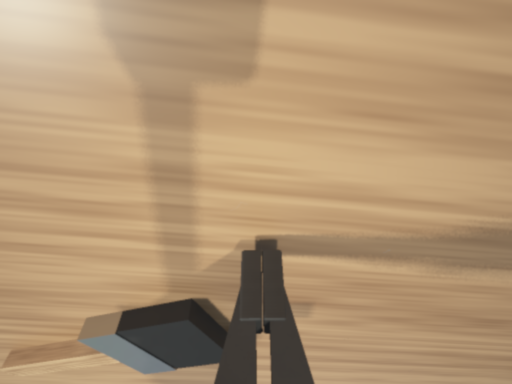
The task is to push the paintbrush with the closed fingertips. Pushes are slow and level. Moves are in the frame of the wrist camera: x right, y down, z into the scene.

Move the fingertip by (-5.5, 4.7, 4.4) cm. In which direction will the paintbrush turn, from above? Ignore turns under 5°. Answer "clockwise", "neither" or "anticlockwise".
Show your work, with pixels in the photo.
The push goes from (261, 258) to (163, 324).
In the photo, it goes mostly left.
The center of mass is at (130, 346).
The push's line passes through the center of mass.
Pushing left, through the center of mass, slides it with almost no turn.
Answer: neither
